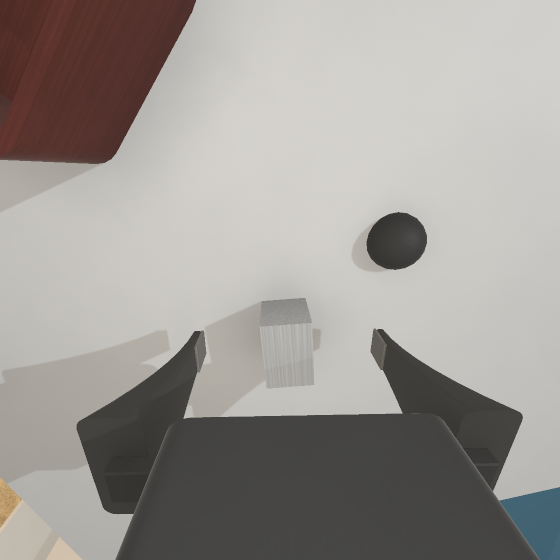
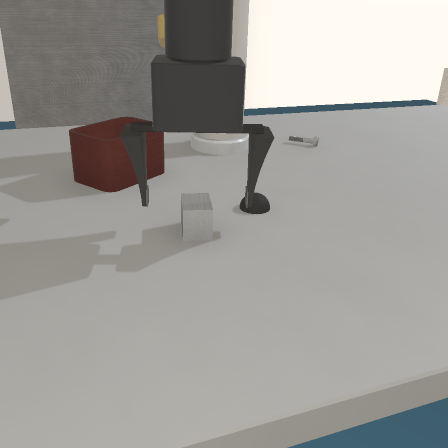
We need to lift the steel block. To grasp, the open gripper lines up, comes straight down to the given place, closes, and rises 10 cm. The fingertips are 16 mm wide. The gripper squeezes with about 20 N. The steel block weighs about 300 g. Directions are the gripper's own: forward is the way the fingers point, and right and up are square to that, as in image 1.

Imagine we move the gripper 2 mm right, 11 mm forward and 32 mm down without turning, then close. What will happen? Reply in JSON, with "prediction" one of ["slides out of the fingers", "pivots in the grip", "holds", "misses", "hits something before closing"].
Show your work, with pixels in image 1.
Open fingertips: [216, 374] and [363, 372]
Their height above the table: 15 mm
Way in: clear.
The fingers overlap it by 17 mm from their tips.
Width at the pads: 28 mm
Once gripped, the pads press on it head-on.
Weight: about 300 g
Center of mass: [286, 341], 20 mm horizontally from the middle of where it's gripped
The pads can hold that.
Answer: {"prediction": "holds"}

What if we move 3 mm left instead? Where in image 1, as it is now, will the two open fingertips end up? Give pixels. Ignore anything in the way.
[199, 341] and [365, 340]

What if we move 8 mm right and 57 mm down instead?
[225, 417] and [372, 415]

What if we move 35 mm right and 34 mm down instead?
[267, 388] and [420, 386]
